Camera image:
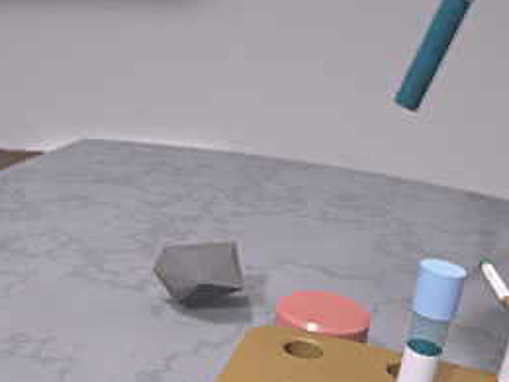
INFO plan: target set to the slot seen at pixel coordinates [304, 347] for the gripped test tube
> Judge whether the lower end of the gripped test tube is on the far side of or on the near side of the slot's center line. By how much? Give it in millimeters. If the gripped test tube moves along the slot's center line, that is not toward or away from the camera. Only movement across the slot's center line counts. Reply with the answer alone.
far side, 34.0 mm

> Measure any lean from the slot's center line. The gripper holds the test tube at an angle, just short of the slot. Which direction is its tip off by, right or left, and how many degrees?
Left, 16.4 degrees

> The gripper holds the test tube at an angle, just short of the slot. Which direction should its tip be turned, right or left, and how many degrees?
Right, 16.4 degrees

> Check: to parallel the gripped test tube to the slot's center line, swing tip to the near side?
yes

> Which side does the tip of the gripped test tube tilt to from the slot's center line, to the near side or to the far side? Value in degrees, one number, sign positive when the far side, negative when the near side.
+8.2
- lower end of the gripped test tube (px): (405, 105)
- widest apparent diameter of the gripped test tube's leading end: 26 px
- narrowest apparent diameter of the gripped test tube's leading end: 4 px
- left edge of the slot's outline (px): (284, 343)
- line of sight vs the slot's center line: 63.0°
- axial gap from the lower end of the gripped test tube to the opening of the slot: 83.0 mm
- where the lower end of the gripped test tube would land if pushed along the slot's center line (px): (366, 319)
